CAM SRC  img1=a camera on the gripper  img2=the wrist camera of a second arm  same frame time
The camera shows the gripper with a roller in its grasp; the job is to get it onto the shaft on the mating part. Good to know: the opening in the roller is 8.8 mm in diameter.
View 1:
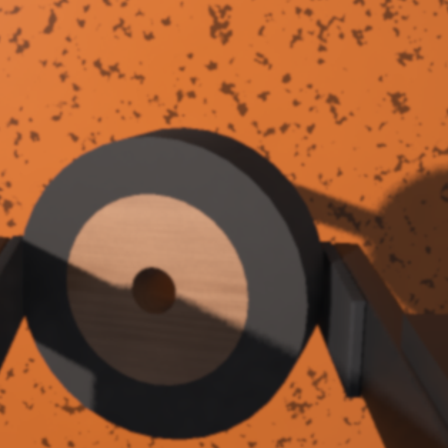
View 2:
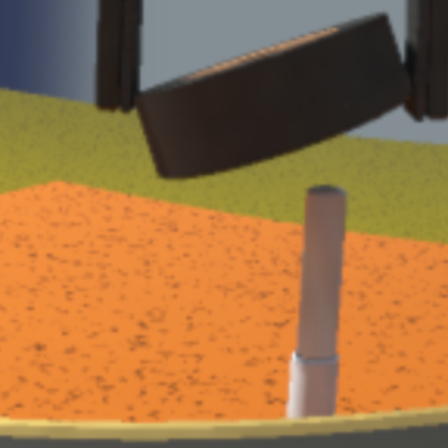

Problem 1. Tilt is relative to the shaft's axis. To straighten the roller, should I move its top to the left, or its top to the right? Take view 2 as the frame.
Top to the right

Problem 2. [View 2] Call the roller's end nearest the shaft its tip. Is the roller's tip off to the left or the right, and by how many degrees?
The right, 20°

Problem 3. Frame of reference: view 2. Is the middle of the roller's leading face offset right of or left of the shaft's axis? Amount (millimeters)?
Left, 9.1 mm

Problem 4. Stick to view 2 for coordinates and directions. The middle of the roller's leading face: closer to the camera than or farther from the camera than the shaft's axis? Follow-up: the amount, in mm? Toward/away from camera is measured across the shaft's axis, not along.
Farther, 6.3 mm
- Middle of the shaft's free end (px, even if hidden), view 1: (226, 281)
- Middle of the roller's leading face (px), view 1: (187, 265)
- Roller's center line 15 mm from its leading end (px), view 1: (160, 285)
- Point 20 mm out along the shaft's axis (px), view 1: (232, 318)
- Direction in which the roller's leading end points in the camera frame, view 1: [0.34, -0.10, 0.93]
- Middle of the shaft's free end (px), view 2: (326, 189)
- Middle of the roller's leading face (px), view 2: (285, 136)
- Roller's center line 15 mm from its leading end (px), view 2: (264, 69)
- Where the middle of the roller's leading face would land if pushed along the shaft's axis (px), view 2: (283, 181)
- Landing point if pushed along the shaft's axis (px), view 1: (186, 250)

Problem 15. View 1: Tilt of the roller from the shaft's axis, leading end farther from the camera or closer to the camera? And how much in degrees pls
Farther, 6°
